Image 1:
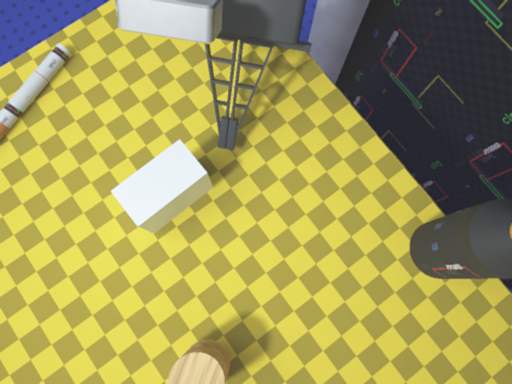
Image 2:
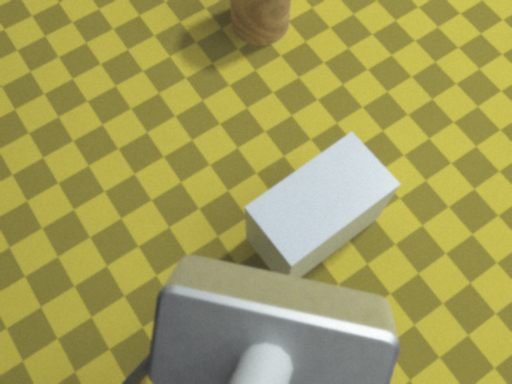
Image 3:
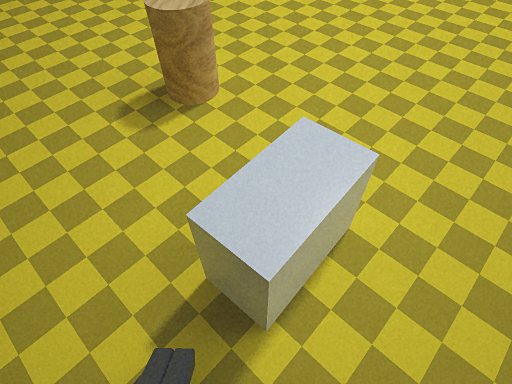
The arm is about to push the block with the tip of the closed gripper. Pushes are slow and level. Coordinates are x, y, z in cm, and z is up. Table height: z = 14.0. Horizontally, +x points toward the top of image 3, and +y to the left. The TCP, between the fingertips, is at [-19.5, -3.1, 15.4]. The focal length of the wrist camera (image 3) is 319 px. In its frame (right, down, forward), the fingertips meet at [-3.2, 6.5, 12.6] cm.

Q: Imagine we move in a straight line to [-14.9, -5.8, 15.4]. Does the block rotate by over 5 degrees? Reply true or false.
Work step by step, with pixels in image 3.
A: The push goes from [174, 356] to [245, 250].
In image 3, it goes mostly up.
The center of mass is at [285, 221]. Projected to the push's height, it's at [283, 237].
The push's line passes left of the center of mass.
Pushing up, left of the center of mass, turns it clockwise.
Answer: true

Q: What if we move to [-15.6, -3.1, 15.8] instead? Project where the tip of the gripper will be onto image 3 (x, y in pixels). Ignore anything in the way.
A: [186, 261]

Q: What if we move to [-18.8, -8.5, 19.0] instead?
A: [321, 305]

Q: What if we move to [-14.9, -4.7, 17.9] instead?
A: [217, 224]

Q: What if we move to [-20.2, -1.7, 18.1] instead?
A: [109, 361]
